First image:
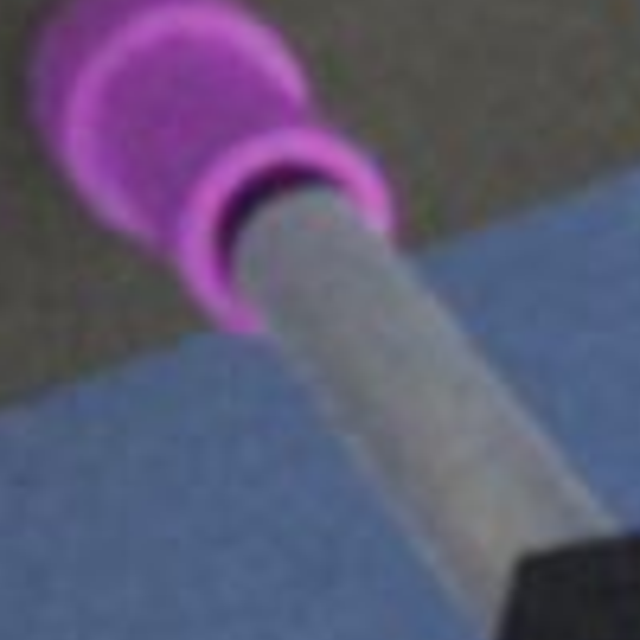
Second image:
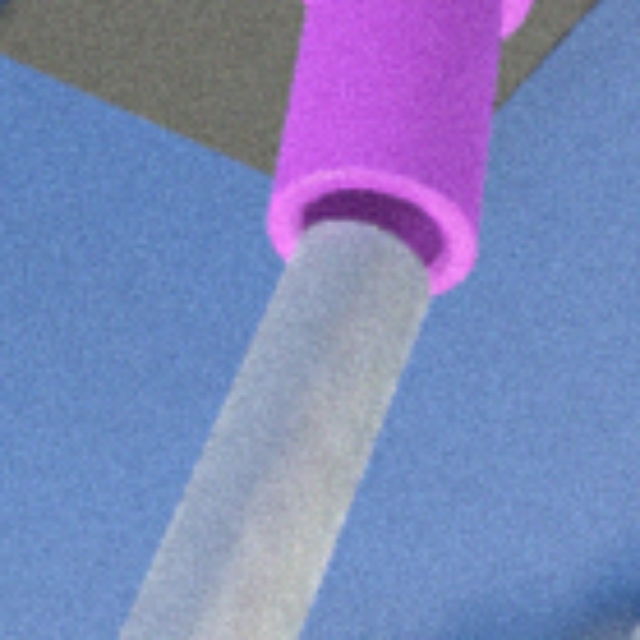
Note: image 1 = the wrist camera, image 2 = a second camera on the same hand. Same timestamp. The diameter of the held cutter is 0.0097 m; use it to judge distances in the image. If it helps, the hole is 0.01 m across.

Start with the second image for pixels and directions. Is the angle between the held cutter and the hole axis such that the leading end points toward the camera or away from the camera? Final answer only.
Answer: away

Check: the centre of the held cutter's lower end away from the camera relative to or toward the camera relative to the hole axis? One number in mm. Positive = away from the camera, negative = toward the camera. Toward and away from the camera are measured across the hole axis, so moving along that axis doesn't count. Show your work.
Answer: The second image: leading end at (367, 262), hole at (370, 241)
The first image: leading end at (297, 246), hole at (289, 237)
Let g be the gap along the axis, d the offset away from the second image's camera, and s the offset to the right in the second image
s ≈ 0.0 mm
In the second image it looks 1.4 mm out along the axis: 0.8 g + 0.6 d = 1.4
In the first image it looks 0.0 mm across the axis (right is positive): 1.0 d + 0.03 s = 0.0
Solving: g = 1.7 mm, d = 0.0 mm
Answer: 0.0

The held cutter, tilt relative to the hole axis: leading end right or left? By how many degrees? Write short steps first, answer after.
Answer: Leading end at (367, 262)
20 mm back along its center line: (270, 491)
If it were straight, that would be at (328, 518)
The difference has a component of 60.6 px left
At about 15.99 px/mm, that's 60.6 / 15.99 = 3.8 mm
Its rear end leans asin(3.8 / 20) = 11° that way, so its leading end points right
Answer: right, 11°
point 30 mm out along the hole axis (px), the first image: (447, 409)
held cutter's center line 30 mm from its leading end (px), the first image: (487, 499)
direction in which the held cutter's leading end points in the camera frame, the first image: [-0.47, -0.53, 0.70]
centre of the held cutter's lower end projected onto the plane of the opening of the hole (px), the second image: (370, 241)
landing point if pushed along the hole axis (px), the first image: (289, 237)

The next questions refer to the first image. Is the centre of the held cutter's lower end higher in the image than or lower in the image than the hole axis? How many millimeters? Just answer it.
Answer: 0.0 mm

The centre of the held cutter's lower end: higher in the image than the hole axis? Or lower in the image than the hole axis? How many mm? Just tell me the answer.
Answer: 0.0 mm
